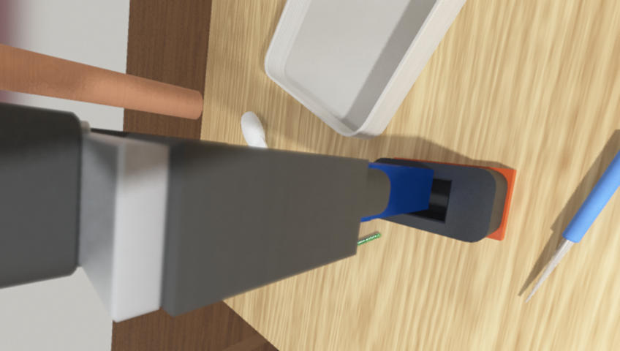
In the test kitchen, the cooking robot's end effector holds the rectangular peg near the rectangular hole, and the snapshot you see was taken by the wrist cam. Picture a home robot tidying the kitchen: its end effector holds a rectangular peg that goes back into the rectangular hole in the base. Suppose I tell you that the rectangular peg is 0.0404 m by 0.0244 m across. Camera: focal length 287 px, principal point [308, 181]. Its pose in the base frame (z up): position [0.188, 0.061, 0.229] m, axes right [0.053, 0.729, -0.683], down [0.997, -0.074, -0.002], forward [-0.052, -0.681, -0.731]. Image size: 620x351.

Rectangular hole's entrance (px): [413, 195]
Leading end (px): [400, 184]
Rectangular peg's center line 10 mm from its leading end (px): [393, 184]
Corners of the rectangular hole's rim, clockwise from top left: [387, 171], [450, 180], [443, 222], [382, 207]
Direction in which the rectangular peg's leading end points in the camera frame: [0.68, 0.00, 0.74]
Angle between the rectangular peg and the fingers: 0°
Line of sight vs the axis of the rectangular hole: 23°
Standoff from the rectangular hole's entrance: 2.2 mm
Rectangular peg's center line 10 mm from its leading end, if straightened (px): [393, 184]
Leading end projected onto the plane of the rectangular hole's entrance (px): [401, 184]
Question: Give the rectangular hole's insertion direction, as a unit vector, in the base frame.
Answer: [0.00, 0.00, -1.00]
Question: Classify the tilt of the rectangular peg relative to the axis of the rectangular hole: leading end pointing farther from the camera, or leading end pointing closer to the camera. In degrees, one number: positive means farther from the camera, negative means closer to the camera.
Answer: +1
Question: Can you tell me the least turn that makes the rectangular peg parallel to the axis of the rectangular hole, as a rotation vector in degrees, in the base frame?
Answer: [1, 0, 0]
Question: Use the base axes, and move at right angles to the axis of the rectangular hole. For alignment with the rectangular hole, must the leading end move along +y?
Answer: Yes
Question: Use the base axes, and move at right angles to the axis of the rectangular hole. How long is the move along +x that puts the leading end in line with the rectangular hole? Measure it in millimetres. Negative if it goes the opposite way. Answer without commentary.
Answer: +7.7
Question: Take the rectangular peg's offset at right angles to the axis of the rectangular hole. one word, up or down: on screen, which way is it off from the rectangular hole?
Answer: up
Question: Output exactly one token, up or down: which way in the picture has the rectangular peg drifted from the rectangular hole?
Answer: up
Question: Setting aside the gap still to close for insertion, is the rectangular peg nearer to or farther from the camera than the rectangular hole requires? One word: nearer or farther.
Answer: farther
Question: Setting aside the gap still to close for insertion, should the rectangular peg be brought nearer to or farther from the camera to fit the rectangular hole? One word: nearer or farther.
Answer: nearer
